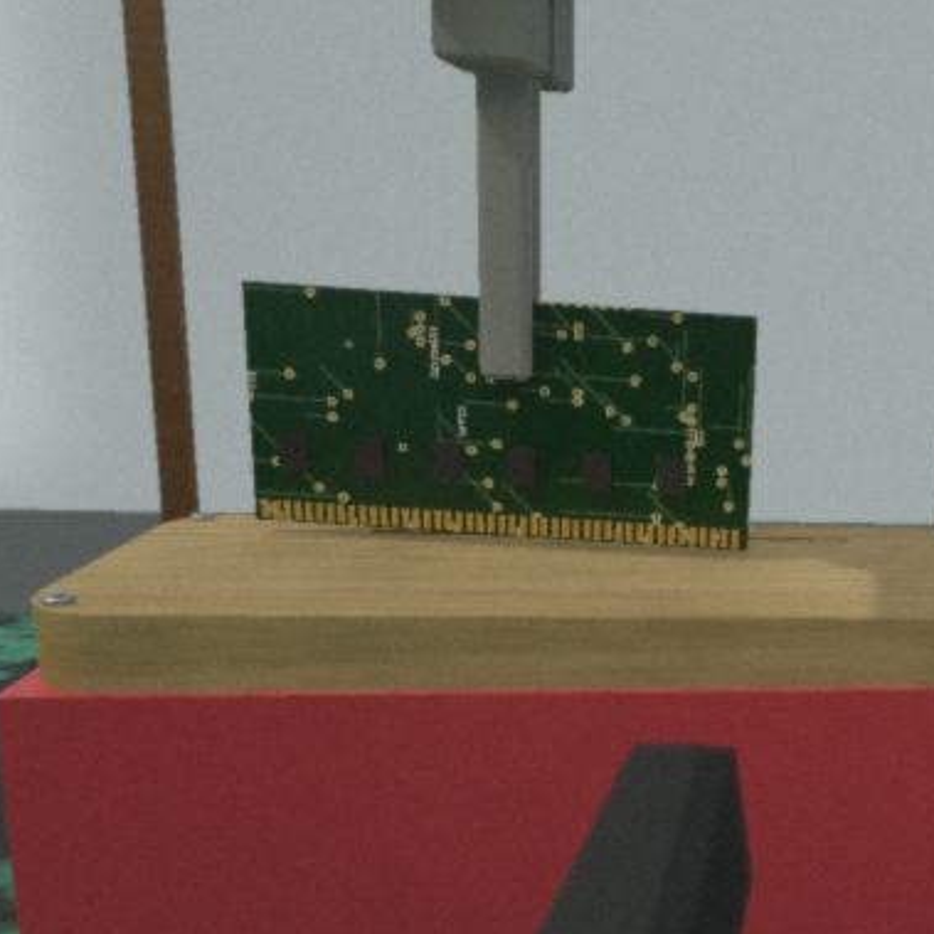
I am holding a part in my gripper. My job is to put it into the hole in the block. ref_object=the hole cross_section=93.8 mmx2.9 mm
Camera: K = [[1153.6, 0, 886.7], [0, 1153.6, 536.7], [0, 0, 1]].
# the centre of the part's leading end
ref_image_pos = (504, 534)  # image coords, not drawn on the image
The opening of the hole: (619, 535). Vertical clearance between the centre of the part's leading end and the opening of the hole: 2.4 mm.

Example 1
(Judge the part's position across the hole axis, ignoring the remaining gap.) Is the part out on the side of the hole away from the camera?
No

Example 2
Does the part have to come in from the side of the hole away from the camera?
No

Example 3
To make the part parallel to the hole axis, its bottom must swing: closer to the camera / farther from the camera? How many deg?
1° closer

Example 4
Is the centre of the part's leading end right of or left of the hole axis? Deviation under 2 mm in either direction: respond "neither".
left

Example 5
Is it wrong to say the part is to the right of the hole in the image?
Yes

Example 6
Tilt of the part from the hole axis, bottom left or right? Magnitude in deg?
0°

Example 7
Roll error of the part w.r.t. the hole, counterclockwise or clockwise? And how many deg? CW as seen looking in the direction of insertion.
10° clockwise

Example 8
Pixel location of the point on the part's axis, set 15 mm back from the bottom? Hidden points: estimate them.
(503, 456)

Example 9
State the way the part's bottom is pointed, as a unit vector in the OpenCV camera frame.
[-0.07, 0.97, 0.23]

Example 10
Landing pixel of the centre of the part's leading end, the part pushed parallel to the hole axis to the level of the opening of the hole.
(504, 546)
